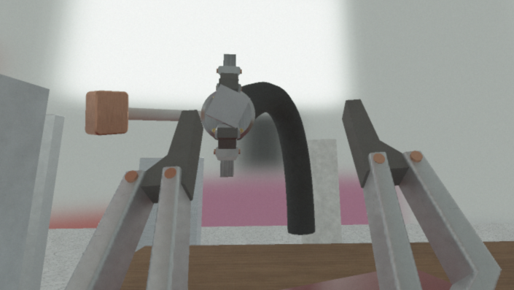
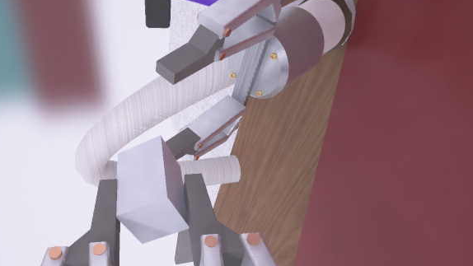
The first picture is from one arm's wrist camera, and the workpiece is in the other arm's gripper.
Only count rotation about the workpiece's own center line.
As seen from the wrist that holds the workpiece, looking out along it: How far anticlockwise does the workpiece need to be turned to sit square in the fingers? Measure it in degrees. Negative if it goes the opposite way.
-24
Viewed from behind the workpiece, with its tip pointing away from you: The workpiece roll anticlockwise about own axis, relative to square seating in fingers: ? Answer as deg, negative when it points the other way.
24
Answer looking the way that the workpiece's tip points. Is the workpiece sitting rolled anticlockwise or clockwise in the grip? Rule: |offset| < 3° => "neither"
anticlockwise
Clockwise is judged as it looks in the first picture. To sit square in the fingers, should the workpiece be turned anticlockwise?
yes
